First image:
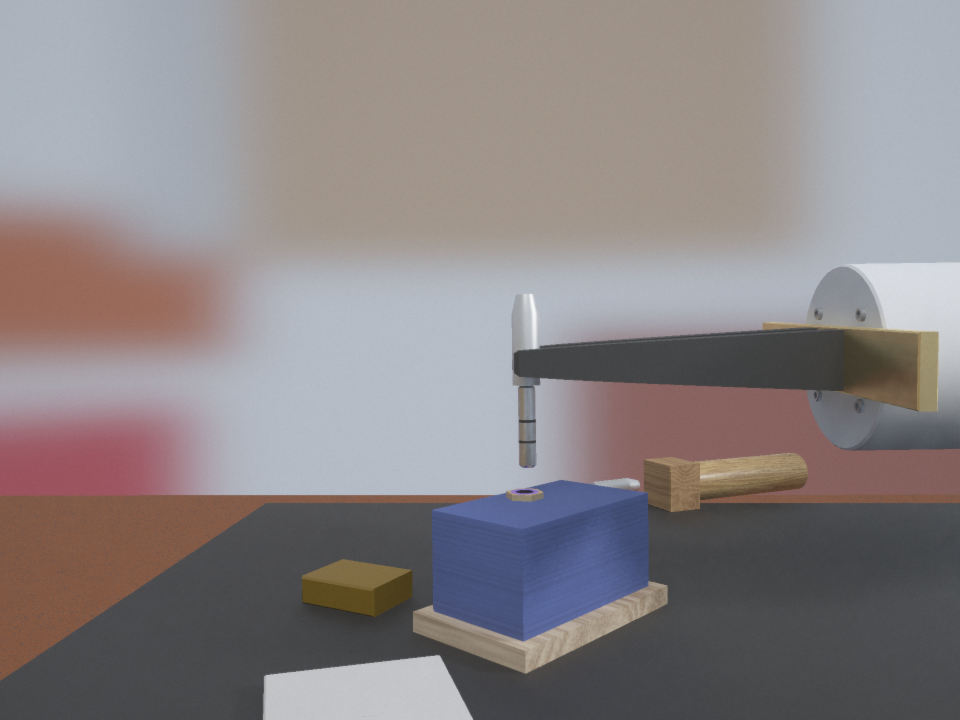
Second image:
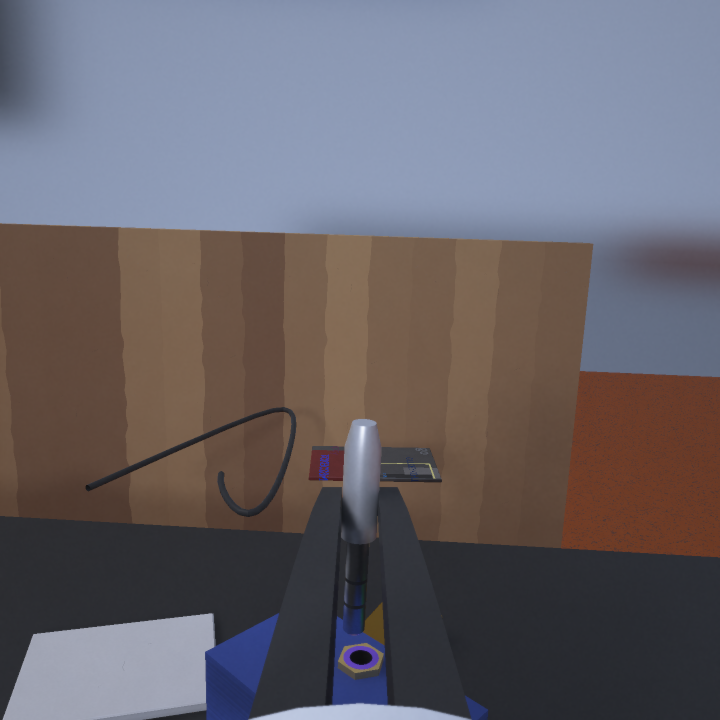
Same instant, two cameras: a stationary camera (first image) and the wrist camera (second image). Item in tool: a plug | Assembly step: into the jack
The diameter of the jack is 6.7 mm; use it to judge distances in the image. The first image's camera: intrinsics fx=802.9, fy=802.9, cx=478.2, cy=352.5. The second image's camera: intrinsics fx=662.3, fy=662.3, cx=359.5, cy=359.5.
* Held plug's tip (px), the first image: (527, 467)
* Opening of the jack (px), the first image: (524, 491)
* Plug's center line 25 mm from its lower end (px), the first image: (526, 398)
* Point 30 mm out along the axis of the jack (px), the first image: (523, 410)
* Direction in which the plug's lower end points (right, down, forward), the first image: [0.02, 1.00, 0.01]
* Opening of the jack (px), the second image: (361, 657)
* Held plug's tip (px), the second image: (353, 630)
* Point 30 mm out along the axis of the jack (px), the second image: (364, 564)
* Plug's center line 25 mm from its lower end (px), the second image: (357, 551)
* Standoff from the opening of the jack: 9.5 mm
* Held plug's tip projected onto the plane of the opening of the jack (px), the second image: (352, 659)
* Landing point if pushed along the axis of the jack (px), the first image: (528, 493)
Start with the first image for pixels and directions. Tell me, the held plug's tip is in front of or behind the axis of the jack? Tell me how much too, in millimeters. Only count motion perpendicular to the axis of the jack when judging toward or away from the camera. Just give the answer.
2.4 mm in front
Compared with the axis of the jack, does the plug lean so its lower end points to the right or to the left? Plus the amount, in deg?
0°
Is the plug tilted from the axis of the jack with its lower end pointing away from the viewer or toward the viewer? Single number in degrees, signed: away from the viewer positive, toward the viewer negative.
-1
